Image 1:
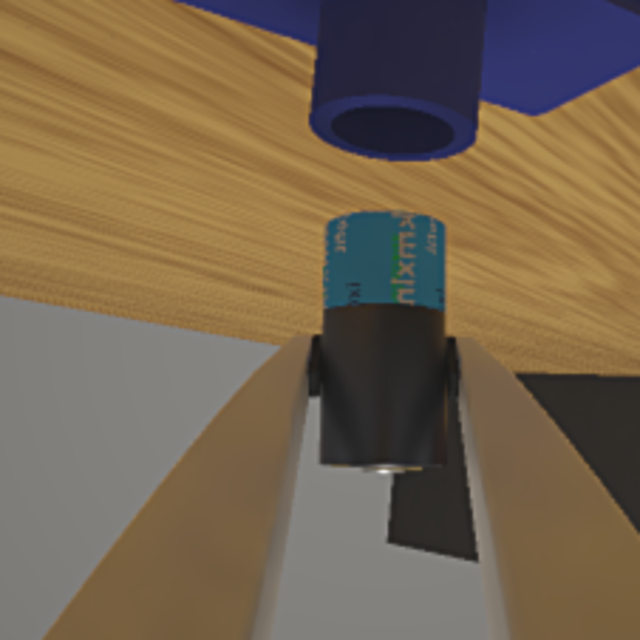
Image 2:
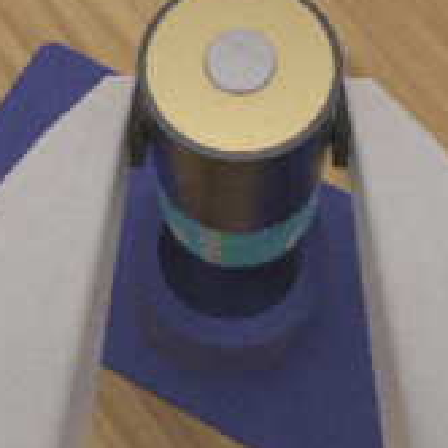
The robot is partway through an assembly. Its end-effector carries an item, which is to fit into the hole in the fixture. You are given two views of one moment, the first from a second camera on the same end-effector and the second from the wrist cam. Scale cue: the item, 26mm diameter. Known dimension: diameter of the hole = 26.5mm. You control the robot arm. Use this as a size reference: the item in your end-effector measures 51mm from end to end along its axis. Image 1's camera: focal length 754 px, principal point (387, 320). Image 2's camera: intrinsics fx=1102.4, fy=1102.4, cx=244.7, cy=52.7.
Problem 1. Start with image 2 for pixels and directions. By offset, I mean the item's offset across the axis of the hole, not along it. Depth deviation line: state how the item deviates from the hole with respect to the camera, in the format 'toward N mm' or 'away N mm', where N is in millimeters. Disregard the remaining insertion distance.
away 4 mm
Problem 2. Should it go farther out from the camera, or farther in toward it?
Farther in toward the camera, 4 mm.
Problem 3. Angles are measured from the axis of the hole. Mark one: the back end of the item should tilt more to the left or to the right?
right
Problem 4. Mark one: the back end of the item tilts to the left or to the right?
left
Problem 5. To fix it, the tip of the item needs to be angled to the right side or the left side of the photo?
It needs to be angled to the left side.
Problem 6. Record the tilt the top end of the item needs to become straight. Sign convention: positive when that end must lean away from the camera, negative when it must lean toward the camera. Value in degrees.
2°
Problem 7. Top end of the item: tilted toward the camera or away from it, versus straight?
Toward
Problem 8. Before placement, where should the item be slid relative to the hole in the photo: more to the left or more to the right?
It should be slid more to the right.
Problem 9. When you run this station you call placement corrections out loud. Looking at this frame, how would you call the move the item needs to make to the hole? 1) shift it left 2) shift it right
2
